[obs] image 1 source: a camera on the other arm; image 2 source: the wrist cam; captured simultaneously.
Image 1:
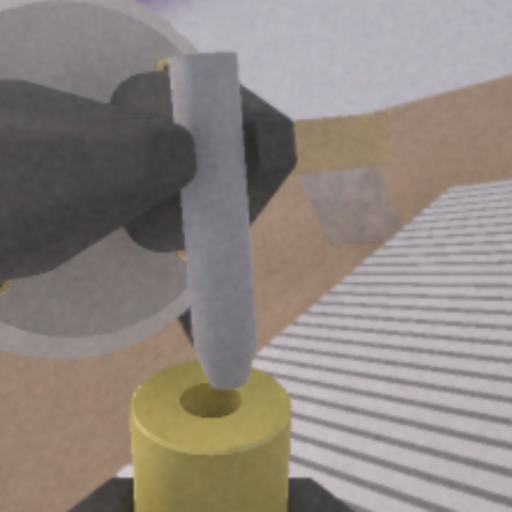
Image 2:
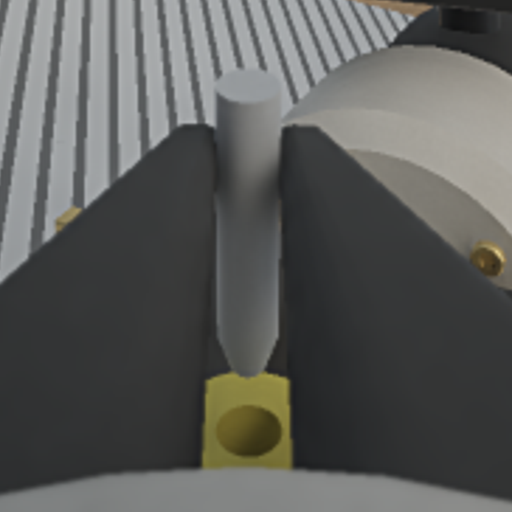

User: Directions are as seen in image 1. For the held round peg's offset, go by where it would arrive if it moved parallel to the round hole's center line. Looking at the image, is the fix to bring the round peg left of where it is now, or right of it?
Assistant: The fix is to bring it left.

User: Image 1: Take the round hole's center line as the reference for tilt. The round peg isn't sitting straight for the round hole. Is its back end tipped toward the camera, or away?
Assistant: Away

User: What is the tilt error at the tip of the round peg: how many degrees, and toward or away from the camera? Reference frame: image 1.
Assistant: 9° toward the camera

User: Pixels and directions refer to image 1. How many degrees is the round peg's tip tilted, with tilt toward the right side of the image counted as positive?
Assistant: 5°

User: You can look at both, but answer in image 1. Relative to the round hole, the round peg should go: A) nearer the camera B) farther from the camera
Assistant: B
